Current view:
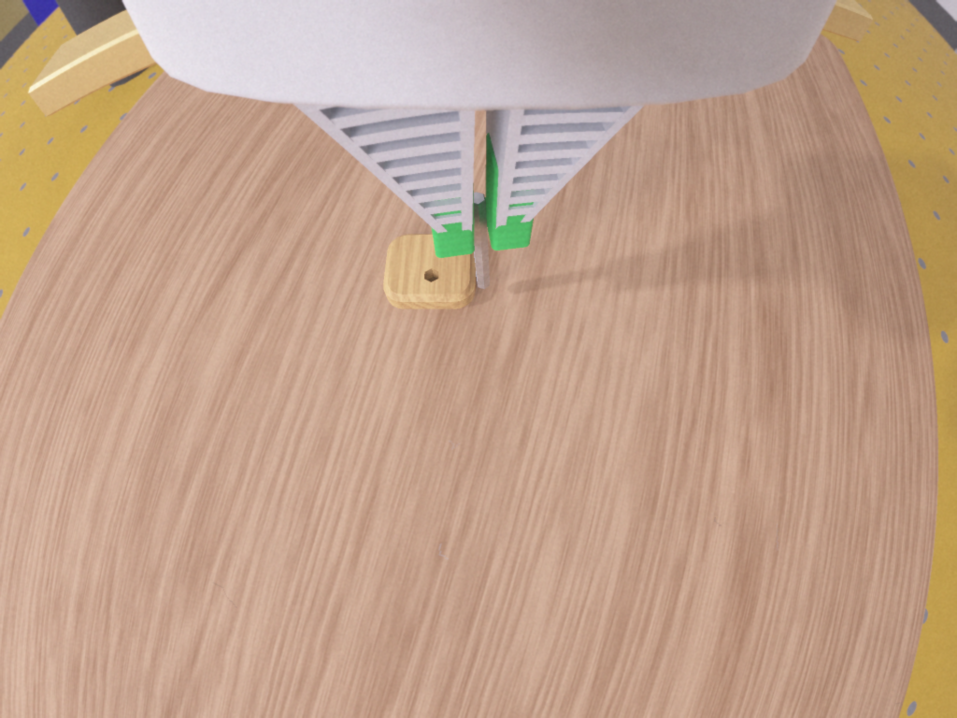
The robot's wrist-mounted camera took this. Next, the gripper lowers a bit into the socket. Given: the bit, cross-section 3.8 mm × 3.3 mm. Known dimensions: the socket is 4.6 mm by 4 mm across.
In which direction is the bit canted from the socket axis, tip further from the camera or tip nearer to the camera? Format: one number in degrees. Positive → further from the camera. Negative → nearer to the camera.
0.5
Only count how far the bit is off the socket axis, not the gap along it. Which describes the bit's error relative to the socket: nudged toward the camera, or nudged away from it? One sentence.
It's nudged toward the camera.
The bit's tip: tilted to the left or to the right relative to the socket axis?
right
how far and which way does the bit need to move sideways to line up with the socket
13.9 mm left
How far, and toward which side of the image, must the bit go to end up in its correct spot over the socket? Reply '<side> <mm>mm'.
left 13.9mm
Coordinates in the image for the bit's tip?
(483, 283)
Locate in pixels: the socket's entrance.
(431, 275)
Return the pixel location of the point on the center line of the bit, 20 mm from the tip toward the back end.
(480, 242)
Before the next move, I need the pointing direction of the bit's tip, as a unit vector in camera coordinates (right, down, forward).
[0.04, 0.33, 0.94]
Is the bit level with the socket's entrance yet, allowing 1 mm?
yes
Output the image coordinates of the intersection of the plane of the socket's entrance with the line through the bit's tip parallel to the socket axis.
(483, 284)
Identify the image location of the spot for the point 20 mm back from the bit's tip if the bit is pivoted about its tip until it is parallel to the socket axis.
(483, 241)
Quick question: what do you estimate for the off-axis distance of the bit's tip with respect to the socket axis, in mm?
14.6
